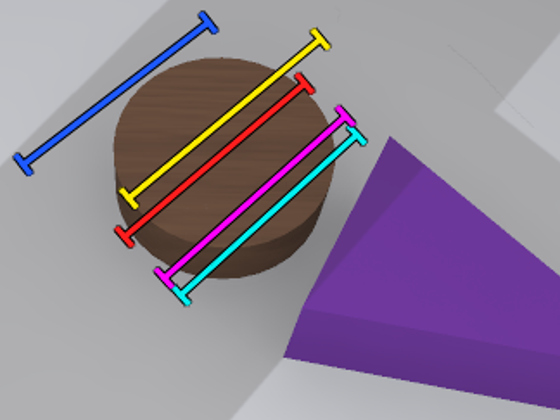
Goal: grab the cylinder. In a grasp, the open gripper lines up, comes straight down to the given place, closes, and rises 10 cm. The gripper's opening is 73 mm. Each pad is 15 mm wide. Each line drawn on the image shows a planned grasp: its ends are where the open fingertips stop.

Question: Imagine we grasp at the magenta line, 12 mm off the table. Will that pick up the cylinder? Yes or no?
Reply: Yes
